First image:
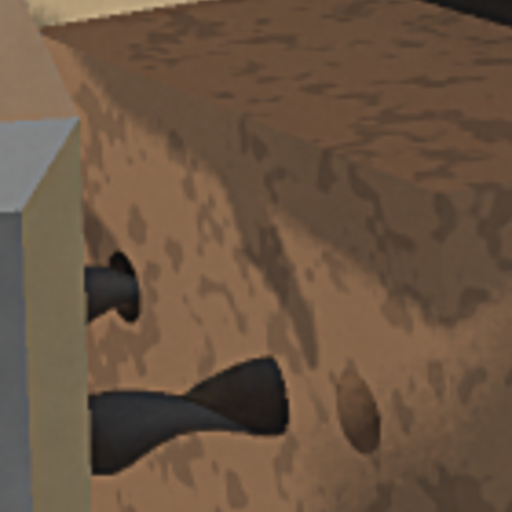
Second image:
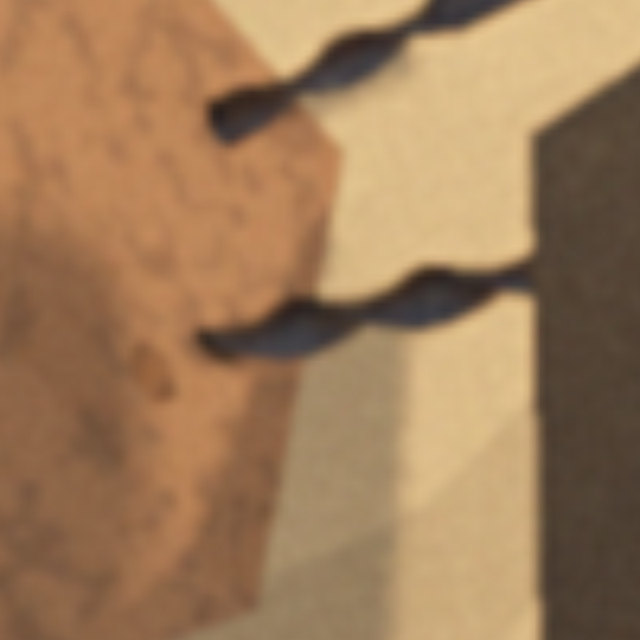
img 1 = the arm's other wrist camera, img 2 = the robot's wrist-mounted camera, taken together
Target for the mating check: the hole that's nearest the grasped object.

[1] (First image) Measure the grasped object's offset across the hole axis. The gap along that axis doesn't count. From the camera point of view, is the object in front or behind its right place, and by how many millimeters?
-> Behind, 1 mm
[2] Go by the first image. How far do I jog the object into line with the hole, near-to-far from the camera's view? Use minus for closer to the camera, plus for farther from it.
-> -1 mm
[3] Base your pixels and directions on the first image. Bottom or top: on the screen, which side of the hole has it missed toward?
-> top
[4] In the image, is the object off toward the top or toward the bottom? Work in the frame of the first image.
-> Top
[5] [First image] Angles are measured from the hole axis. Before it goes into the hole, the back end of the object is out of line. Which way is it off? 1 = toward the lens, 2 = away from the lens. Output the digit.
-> 1
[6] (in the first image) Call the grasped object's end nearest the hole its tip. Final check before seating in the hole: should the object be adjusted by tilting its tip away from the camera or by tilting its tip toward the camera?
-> It should be adjusted by tilting its tip 11° toward the camera.
